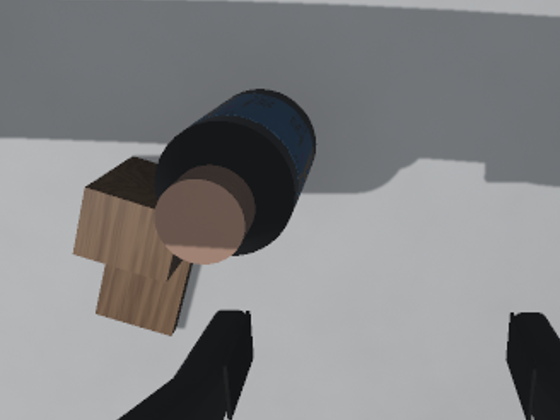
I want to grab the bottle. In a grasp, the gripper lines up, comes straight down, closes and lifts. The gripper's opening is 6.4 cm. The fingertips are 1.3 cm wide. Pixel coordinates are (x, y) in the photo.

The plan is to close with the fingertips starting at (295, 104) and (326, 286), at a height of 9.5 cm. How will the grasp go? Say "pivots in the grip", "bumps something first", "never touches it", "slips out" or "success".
never touches it
